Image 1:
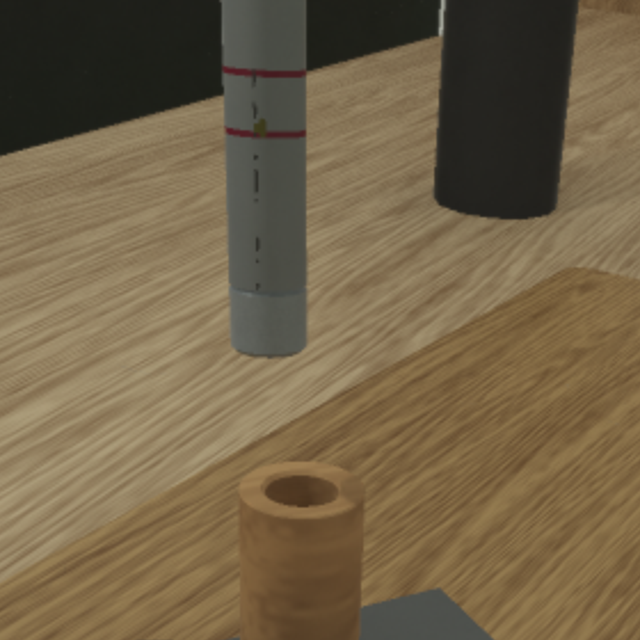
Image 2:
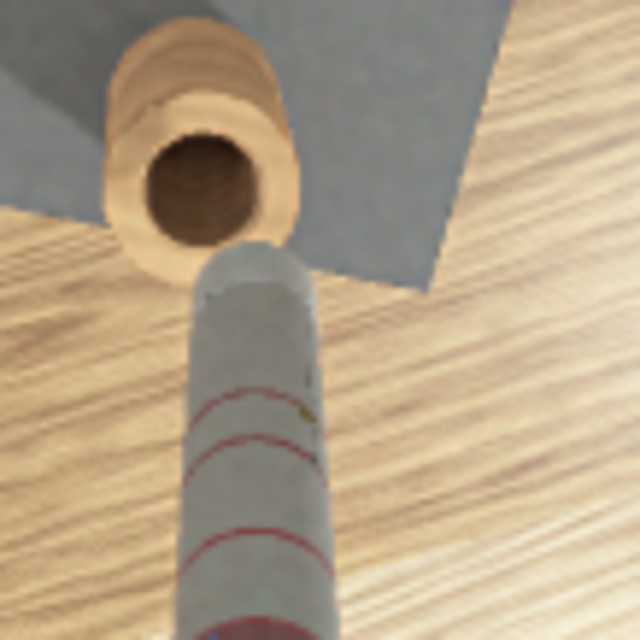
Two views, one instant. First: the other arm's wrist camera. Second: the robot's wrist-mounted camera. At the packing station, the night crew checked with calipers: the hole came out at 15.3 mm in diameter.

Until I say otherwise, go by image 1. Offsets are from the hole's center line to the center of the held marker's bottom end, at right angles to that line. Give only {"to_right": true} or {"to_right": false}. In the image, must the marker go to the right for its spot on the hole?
{"to_right": true}
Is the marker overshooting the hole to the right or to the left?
left
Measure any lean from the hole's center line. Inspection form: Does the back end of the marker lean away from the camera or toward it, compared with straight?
The back end leans 5° away from the camera.
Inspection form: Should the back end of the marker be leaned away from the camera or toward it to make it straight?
The back end should be leaned 5° toward the camera.
